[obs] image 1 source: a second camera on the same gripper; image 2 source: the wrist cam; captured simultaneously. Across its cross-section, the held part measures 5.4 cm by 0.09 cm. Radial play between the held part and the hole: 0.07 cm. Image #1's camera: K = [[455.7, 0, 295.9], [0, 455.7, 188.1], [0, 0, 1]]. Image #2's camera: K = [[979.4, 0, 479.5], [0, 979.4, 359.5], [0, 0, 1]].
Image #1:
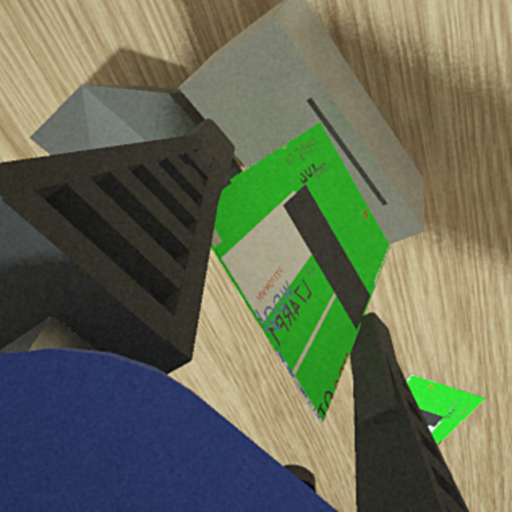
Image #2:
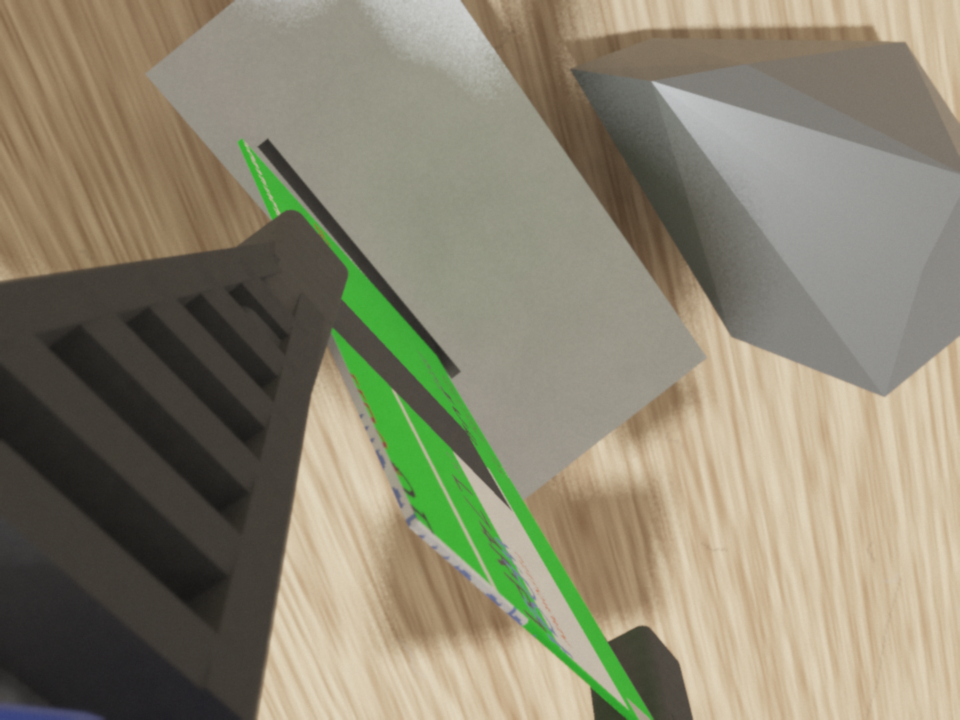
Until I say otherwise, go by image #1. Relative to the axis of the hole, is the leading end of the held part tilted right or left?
right

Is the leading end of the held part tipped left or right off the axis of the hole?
right

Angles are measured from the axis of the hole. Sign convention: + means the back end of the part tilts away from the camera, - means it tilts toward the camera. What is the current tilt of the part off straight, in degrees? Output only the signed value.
-14

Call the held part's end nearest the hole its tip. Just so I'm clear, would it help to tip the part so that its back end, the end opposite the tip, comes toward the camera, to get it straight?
No

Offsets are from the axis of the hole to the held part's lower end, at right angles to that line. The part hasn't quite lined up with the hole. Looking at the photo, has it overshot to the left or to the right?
It has overshot to the right.

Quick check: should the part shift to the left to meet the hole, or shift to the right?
It should shift to the left.

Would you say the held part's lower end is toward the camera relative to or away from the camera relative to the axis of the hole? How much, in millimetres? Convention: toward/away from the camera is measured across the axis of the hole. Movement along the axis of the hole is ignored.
away, 4 mm

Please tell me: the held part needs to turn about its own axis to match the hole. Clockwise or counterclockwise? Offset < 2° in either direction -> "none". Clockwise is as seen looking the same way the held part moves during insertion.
none
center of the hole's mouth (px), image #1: [349, 154]
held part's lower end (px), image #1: [355, 185]
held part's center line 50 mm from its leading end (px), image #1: [312, 243]
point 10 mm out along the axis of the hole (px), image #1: [346, 168]
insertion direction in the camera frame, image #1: [0.20, -0.57, 0.79]
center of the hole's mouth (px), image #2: [365, 265]
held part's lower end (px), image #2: [346, 259]
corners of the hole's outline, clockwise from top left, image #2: [257, 147], [268, 138], [461, 371], [451, 378]
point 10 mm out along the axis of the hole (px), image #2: [370, 279]
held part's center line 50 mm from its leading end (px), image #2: [445, 439]
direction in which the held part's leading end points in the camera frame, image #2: [-0.35, -0.53, 0.77]
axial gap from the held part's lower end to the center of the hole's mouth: 14 mm
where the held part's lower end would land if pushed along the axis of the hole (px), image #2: [341, 241]
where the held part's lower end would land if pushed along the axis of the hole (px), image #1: [358, 165]

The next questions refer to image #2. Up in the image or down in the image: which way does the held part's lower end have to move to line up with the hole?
down
